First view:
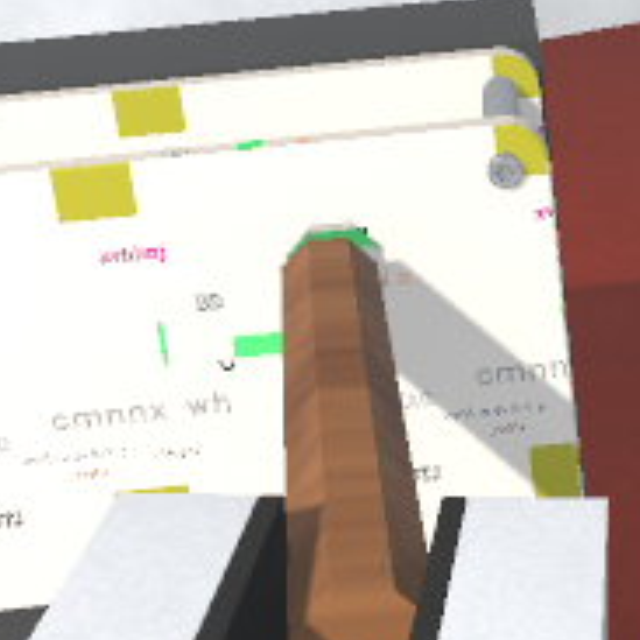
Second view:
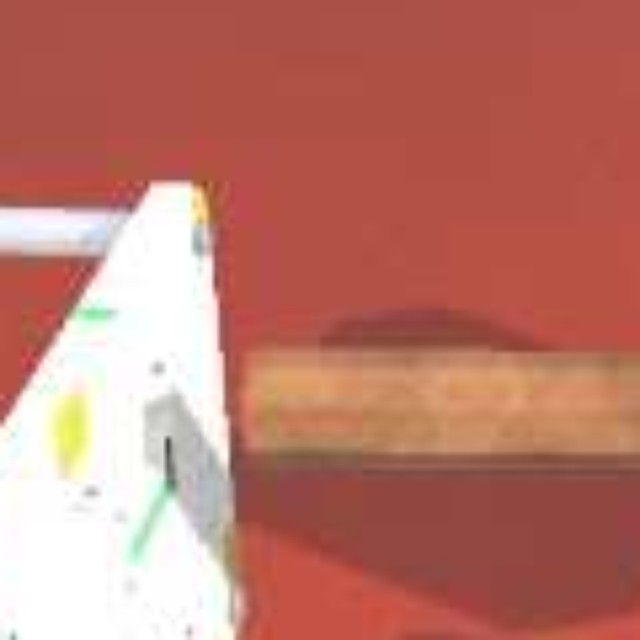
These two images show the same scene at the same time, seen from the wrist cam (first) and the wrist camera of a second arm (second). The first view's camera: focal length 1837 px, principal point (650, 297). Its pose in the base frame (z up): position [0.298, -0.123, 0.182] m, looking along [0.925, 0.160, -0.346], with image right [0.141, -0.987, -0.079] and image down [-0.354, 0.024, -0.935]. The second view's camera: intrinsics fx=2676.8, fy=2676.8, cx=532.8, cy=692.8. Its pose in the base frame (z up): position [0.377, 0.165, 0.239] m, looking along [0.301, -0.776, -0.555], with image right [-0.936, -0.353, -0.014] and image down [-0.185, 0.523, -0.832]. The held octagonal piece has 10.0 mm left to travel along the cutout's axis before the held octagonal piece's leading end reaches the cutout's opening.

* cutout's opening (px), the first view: (338, 270)
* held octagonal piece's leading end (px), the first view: (330, 284)
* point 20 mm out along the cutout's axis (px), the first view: (325, 328)
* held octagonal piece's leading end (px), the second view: (250, 409)
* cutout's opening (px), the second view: (157, 420)
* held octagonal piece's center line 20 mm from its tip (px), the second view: (446, 409)
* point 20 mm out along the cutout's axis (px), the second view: (348, 429)
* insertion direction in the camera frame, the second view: [-0.99, -0.06, 0.11]
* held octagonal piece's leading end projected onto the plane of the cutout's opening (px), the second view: (155, 404)
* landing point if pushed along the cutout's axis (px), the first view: (336, 256)
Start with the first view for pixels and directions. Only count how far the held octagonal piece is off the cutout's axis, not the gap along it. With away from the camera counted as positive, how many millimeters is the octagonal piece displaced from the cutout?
-1.7 mm
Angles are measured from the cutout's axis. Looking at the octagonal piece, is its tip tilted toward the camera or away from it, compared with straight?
away
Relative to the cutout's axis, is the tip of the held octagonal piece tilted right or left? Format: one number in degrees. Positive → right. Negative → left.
-6
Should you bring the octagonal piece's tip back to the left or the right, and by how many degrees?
The right, 6°
